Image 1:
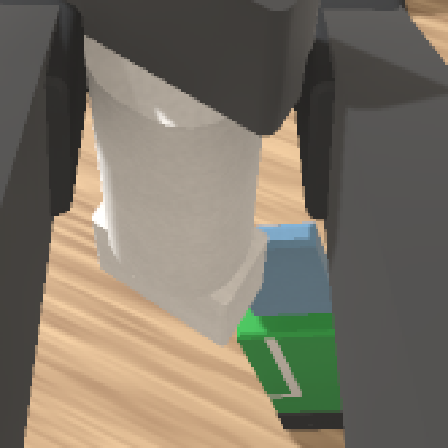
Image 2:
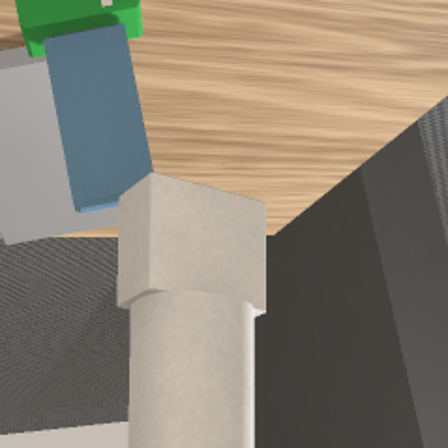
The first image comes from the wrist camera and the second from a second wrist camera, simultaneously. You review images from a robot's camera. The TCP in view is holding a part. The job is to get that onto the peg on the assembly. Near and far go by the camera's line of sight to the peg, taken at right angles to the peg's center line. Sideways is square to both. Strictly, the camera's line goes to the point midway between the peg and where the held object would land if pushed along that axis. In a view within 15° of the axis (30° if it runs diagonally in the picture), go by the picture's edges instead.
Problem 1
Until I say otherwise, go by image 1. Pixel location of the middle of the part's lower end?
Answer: (180, 274)

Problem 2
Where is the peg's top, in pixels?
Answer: (267, 234)

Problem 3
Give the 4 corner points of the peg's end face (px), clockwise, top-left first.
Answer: (226, 231), (308, 226), (309, 238), (226, 243)

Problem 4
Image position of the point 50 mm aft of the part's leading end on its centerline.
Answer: (177, 72)

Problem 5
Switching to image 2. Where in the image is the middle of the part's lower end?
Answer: (193, 198)

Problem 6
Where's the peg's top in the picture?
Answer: (116, 203)

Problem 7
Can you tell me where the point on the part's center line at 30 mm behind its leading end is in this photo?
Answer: (190, 429)

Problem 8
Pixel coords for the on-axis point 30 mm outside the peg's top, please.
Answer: (158, 419)

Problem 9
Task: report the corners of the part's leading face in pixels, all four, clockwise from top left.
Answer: (117, 195), (151, 169), (268, 201), (229, 223)

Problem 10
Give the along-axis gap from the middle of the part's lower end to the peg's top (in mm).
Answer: 3.6 mm

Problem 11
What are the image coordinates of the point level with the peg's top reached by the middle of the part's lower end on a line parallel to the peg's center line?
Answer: (188, 172)

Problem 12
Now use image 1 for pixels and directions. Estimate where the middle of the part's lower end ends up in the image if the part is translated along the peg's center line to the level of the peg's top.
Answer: (186, 285)

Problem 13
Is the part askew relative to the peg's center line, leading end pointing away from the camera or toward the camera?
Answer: away

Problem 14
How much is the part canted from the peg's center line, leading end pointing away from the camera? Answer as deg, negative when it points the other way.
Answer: 5

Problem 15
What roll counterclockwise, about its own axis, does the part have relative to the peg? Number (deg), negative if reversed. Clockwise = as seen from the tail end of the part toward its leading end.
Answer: -32

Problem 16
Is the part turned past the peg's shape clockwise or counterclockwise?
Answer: clockwise

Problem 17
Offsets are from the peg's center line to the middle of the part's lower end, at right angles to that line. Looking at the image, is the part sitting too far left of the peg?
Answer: Yes

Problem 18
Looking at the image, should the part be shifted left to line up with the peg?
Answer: No

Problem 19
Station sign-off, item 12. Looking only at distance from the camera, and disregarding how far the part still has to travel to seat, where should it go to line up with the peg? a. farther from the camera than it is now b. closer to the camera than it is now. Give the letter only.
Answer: a

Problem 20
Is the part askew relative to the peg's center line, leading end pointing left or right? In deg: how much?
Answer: left, 10°

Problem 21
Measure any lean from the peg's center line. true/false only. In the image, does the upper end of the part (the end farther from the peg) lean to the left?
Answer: false

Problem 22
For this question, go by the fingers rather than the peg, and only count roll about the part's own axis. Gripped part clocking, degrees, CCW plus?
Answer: -32°

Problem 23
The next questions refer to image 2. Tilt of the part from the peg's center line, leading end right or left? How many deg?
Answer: right, 12°

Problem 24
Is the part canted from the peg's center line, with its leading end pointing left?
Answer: no
